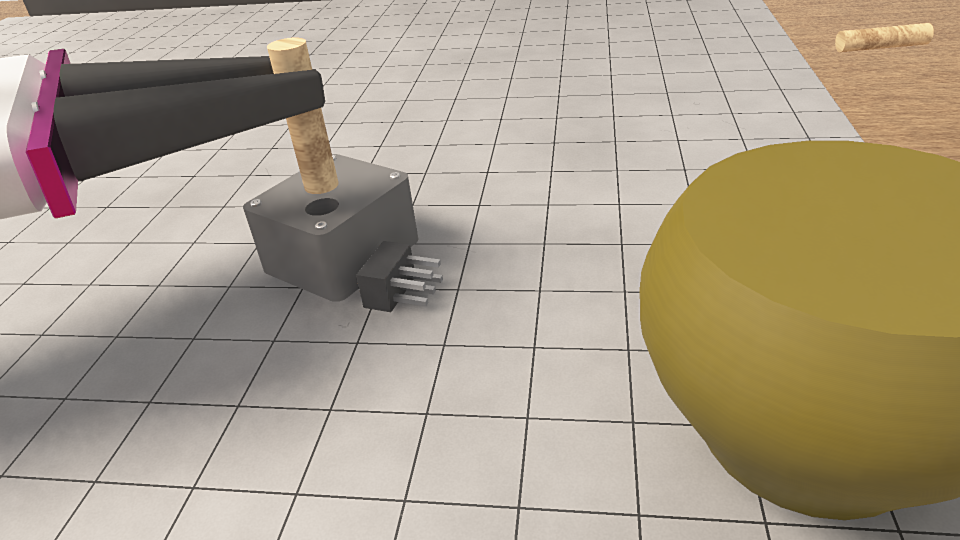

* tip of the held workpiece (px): (321, 185)
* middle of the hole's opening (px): (321, 206)
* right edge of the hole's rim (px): (338, 202)
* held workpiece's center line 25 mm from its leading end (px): (307, 129)
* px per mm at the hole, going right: 2.4
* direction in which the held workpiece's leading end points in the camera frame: [0.08, 0.81, 0.58]
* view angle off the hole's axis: 61°
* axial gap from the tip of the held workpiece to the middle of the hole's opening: 10 mm
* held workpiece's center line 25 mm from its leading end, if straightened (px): (307, 129)
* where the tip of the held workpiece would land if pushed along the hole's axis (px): (327, 207)
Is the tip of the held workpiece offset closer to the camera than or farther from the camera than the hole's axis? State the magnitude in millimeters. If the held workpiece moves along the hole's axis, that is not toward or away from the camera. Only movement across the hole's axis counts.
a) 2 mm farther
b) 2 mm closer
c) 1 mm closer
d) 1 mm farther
b
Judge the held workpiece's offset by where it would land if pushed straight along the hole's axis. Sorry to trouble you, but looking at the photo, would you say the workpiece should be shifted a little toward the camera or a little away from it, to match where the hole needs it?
away
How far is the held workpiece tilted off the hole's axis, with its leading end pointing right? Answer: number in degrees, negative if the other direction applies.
0
